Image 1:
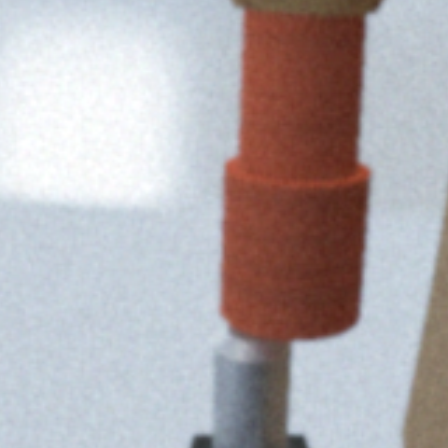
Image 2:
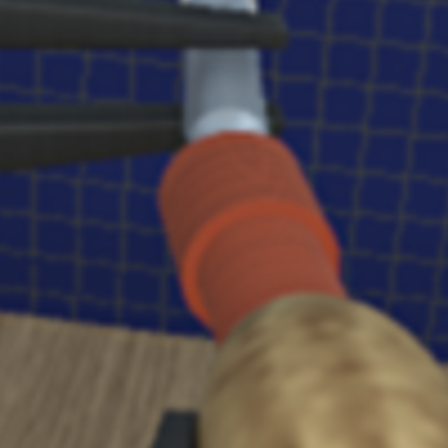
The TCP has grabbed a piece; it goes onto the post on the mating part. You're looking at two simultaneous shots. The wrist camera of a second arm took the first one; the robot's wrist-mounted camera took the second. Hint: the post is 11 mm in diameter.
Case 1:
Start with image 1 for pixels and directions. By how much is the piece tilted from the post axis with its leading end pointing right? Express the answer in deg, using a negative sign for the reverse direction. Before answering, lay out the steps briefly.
Leading end at (289, 313)
30 mm back along its center line: (301, 95)
If it were straight, that would be at (297, 103)
The difference has a component of 4.5 px right
At about 7.96 px/mm, that's 4.5 / 7.96 = 0.6 mm
Its rear end leans asin(0.6 / 30) = 1° that way, so its leading end points left
=> -1
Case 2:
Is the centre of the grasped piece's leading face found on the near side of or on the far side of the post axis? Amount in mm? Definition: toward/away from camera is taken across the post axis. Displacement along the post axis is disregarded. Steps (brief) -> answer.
Image 1: leading end at (289, 313), post at (252, 328)
Image 2: leading end at (231, 194), post at (228, 153)
Let g be the gap along the axis, d the offset away from image 1's camera, and s the offset to the right in image 1
s ≈ 5.0 mm
In image 1 it looks 2.0 mm out along the axis: 0.85 g + 0.53 d - 0.01 s = 2.0
In image 2 it looks -0.1 mm across the axis (right is positive): 0.99 d - 0.15 s = -0.1
Solving: g = 2.0 mm, d = 0.7 mm
=> Far side, 0.7 mm
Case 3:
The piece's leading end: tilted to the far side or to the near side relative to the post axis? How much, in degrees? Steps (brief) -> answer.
If it were straight, the piece would be seen about 59° from end-on
It's seen about 68° from end-on
Its rear end leans 68 - 59 = 9° to the far side, so its leading end points to the near side
=> Near side, 9°
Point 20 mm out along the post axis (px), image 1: (255, 194)
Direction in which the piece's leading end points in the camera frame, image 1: [-0.04, 0.98, 0.20]
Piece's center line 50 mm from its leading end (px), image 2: (317, 410)
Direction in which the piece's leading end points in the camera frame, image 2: [-0.23, -0.31, 0.92]
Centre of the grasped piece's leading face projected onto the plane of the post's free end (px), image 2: (230, 187)
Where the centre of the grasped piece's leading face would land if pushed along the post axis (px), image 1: (289, 326)
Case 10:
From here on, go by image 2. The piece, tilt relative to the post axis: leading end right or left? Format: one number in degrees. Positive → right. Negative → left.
-8
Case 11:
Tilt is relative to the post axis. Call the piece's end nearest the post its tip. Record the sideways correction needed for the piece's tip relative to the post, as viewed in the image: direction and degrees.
Right, 8°
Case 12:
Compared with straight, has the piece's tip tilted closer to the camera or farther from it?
Closer to the camera.
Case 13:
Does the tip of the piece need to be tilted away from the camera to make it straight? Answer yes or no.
yes
